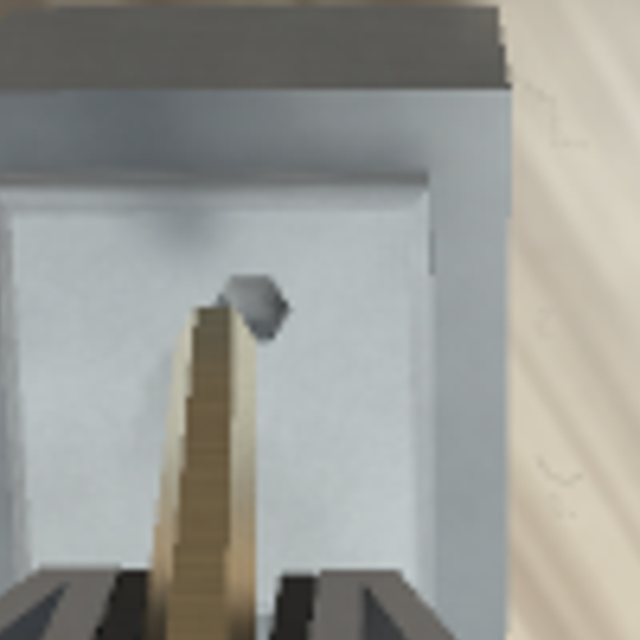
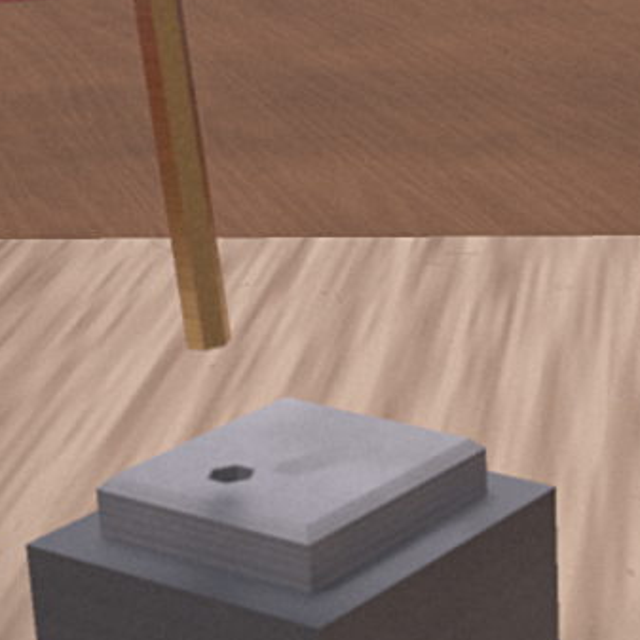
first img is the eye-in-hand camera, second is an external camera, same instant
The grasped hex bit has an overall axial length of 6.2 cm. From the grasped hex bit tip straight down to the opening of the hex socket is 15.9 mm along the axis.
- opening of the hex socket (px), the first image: (251, 309)
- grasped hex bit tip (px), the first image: (215, 338)
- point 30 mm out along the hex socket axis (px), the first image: (212, 456)
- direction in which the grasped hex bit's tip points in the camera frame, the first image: [-0.05, -0.29, 0.96]
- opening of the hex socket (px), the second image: (231, 474)
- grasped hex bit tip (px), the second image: (209, 345)
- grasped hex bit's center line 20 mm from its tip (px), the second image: (182, 162)
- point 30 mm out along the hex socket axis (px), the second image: (210, 210)
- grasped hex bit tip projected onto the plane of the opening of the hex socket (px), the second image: (220, 484)
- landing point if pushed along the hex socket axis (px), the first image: (236, 270)
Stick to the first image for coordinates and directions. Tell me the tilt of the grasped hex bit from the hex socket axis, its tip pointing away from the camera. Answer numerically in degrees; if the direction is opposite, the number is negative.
2
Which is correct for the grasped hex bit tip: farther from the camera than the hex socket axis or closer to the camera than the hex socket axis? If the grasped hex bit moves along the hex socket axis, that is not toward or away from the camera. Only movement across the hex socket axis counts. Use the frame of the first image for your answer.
closer
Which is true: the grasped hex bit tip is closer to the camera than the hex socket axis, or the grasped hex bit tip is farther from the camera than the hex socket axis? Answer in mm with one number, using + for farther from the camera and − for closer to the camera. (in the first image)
-2
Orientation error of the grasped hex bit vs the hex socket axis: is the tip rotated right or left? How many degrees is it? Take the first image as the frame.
4 degrees left
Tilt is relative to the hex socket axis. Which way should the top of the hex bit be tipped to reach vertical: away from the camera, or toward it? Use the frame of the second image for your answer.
toward
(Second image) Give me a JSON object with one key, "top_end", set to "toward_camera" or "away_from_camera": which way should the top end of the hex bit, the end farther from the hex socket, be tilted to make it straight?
{"top_end": "toward_camera"}
